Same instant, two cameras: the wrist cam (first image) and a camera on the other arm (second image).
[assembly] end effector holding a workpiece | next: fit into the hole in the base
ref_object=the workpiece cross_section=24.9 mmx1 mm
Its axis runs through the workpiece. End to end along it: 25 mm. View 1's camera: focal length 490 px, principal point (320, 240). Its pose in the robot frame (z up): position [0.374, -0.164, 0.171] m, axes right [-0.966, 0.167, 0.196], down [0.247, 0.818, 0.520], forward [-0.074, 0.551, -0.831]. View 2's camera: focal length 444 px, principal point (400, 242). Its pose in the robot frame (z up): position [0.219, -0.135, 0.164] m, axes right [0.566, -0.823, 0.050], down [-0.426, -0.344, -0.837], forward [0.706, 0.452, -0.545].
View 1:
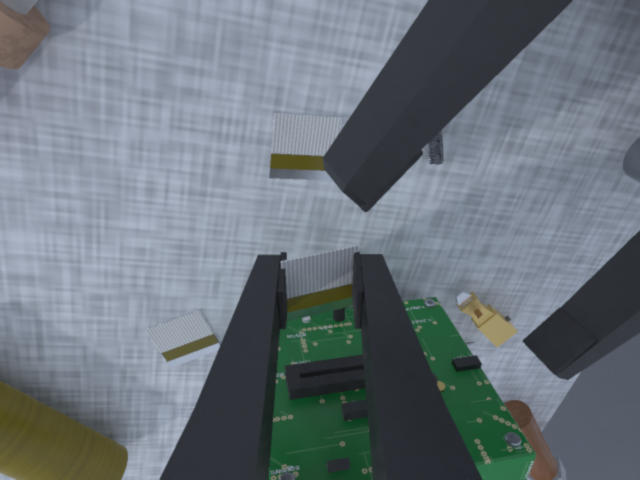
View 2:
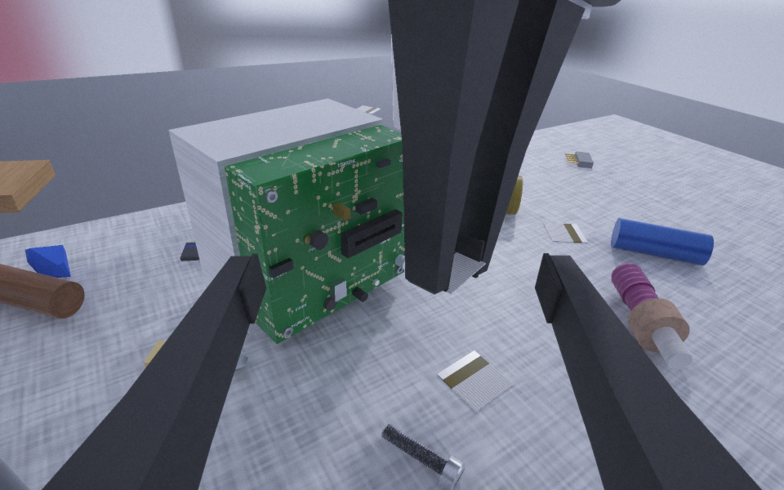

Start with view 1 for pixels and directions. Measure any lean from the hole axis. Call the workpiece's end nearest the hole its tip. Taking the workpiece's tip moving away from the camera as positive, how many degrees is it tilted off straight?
4°
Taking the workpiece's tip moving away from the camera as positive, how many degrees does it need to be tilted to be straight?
-4°
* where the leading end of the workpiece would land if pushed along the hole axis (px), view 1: (319, 369)
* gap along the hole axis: 26.9 mm
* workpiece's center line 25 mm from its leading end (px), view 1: (320, 253)
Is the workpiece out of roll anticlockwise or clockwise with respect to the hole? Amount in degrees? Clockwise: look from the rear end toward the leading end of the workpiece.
anticlockwise, 8°
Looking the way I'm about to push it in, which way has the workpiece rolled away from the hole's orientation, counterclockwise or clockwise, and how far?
Counterclockwise, 8°.
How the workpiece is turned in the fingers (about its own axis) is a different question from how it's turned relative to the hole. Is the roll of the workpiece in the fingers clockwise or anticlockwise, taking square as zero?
anticlockwise
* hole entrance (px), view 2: (376, 234)
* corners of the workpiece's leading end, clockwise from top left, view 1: (284, 320), (354, 303), (355, 304), (285, 322)
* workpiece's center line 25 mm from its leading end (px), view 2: (468, 278)
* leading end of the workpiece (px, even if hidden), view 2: (424, 257)
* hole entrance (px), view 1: (335, 370)
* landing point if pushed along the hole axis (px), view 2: (384, 233)
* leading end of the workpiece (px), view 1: (320, 312)
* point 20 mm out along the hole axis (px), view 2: (405, 252)
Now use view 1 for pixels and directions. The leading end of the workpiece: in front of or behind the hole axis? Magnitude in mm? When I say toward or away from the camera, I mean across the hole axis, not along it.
behind, 0.3 mm
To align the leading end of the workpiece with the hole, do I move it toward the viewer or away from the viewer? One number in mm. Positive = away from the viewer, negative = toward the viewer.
-0.3
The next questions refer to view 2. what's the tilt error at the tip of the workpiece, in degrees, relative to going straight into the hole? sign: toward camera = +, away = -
-2°
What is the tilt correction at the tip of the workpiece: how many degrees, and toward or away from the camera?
2° toward the camera
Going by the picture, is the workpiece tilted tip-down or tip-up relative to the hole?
tip-down
